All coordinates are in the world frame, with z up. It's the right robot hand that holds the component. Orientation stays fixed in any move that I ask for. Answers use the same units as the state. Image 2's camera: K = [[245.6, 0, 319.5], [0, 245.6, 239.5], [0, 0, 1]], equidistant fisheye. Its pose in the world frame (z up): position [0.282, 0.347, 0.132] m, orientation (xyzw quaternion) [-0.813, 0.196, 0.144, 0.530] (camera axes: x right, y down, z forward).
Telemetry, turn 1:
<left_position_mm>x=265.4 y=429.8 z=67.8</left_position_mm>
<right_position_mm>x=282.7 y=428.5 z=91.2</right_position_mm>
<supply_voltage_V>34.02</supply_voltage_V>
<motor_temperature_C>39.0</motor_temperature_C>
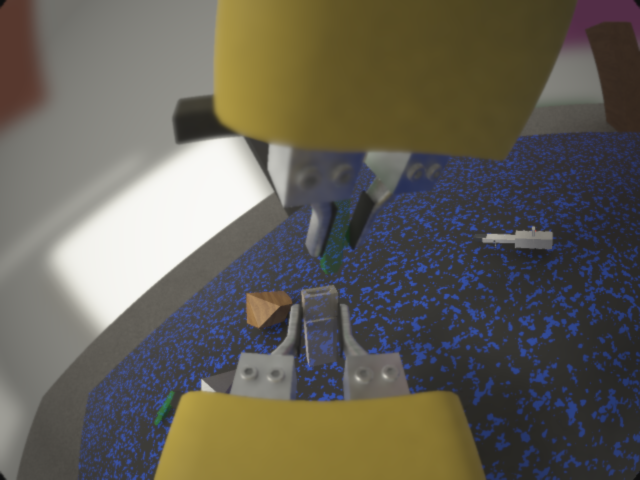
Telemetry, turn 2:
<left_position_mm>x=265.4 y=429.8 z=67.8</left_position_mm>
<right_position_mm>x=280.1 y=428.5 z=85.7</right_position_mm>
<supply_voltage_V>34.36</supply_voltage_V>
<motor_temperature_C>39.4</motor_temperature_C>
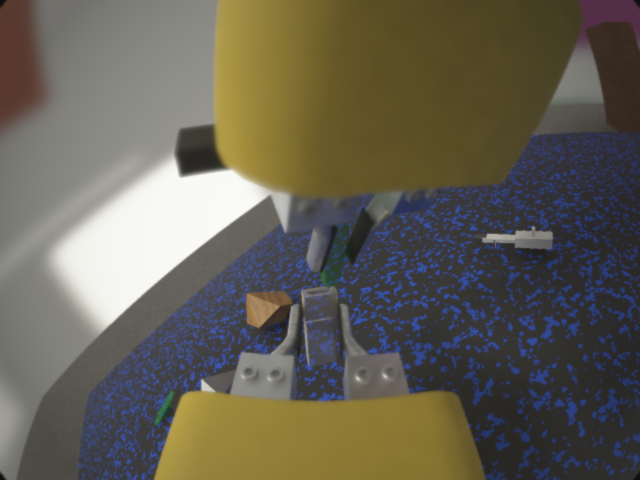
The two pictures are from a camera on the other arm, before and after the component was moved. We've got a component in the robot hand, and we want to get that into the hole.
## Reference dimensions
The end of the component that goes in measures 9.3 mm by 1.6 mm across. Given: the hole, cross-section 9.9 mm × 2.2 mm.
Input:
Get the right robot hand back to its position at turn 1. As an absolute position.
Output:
x=282.7 y=428.5 z=91.2
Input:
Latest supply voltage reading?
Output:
34.36 V
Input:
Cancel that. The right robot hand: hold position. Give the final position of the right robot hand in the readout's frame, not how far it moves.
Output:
x=280.1 y=428.5 z=85.7
